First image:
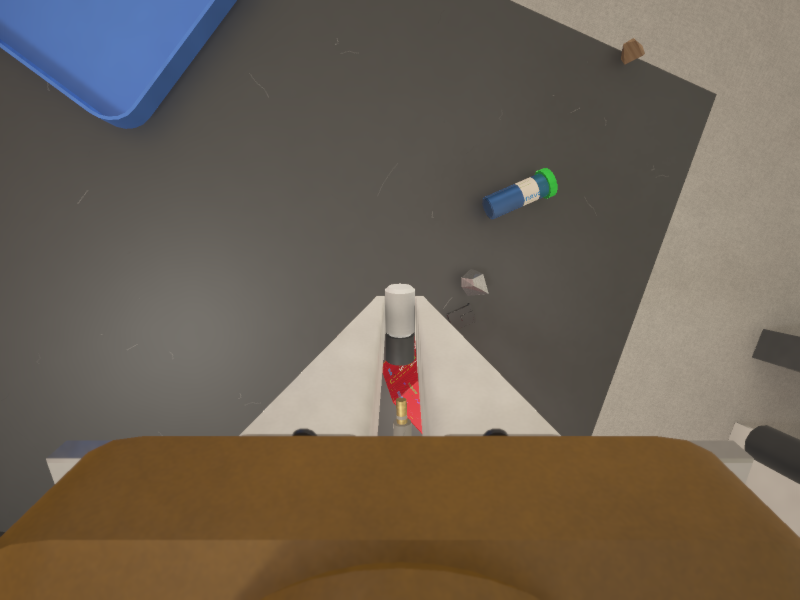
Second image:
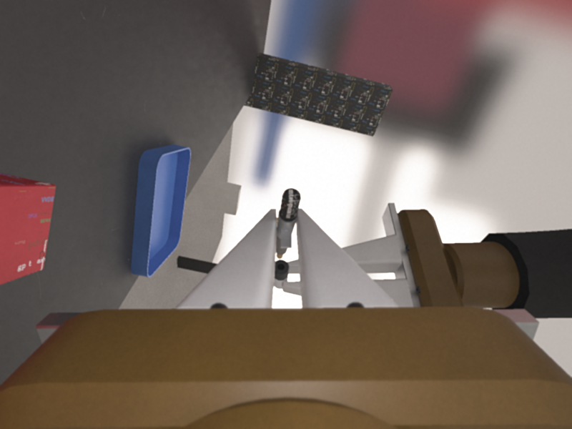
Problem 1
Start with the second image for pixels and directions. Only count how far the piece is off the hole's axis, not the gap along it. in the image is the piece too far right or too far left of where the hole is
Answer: too far left
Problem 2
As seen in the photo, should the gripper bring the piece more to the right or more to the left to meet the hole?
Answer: It should bring it more to the right.
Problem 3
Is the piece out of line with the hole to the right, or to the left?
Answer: left
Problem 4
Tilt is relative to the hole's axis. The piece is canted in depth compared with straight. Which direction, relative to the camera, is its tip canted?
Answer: Away from the camera
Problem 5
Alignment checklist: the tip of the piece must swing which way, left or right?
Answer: right
